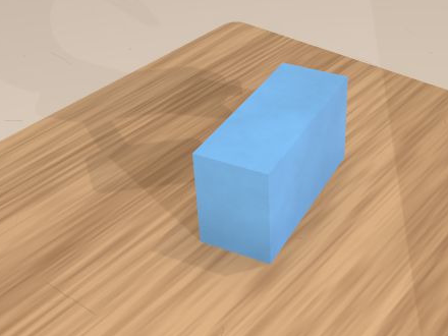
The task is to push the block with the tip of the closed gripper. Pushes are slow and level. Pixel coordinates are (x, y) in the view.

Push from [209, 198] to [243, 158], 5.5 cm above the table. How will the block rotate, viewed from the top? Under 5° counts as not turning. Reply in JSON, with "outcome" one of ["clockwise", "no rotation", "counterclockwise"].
{"outcome": "no rotation"}
